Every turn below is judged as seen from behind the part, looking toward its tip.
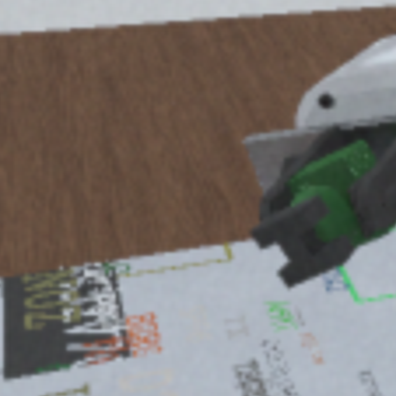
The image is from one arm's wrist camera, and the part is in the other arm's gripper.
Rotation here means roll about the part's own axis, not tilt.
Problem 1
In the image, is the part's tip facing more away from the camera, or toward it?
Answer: Toward

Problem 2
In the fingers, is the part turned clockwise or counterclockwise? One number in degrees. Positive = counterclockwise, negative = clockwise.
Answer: -15.4
